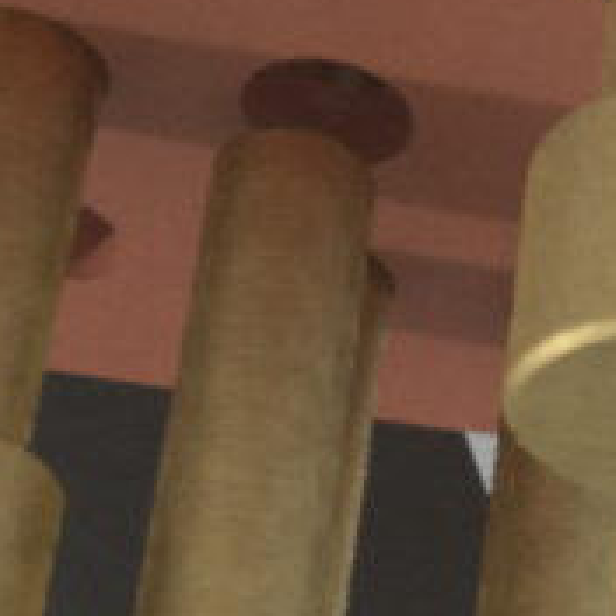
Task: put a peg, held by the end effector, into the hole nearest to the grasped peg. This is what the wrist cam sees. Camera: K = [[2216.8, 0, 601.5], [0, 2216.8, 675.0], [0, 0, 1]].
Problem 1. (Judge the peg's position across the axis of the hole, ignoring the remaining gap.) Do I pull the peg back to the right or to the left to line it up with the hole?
right
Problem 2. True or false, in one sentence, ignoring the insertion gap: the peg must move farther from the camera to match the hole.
False, it must not move farther from the camera.
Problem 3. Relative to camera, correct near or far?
Near
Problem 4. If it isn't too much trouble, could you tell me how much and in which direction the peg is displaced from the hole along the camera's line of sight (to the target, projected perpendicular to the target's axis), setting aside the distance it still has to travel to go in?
3 mm away from the camera
